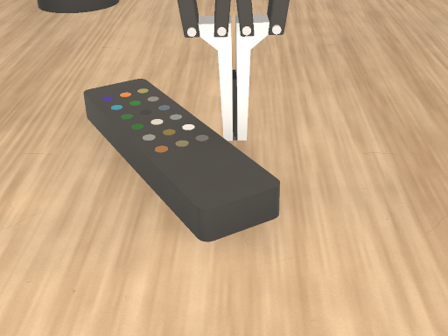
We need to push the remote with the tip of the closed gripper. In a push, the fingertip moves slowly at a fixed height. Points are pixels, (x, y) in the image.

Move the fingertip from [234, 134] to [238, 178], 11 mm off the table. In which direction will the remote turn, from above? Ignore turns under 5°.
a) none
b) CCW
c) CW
c
